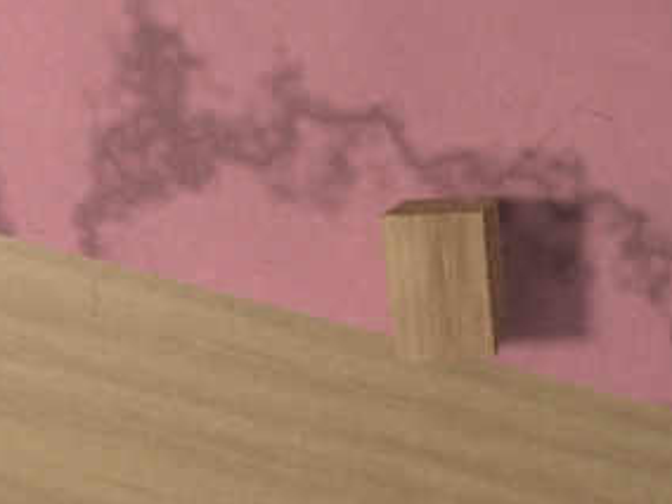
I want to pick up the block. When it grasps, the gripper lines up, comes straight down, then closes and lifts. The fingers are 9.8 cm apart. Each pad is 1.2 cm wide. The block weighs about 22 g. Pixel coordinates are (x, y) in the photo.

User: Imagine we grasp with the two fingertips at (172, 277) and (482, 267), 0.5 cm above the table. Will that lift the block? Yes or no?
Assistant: No
